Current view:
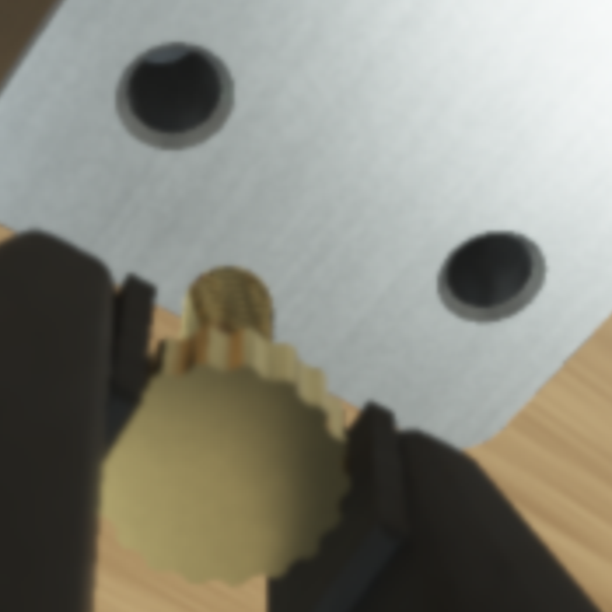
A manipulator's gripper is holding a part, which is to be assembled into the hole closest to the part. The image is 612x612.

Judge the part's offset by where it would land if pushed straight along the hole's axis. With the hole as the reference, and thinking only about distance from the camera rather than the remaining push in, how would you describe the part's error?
Further from the camera than the target

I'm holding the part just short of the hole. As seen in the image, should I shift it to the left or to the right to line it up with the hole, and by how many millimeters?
To the left, 0.9 mm

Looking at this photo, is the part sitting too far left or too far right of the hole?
It's sitting too far right.

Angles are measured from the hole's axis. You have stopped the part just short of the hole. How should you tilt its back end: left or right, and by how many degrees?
Right, 6°

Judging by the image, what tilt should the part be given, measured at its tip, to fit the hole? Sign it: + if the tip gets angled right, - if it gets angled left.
-6°

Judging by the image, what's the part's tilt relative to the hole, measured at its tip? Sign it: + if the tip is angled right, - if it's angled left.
6°

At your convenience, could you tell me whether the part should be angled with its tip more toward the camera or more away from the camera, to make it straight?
Toward

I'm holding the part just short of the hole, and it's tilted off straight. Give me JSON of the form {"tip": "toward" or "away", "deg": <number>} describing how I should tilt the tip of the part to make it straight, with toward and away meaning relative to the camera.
{"tip": "toward", "deg": 10}

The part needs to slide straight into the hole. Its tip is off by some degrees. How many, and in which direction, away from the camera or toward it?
10 degrees, away from the camera.
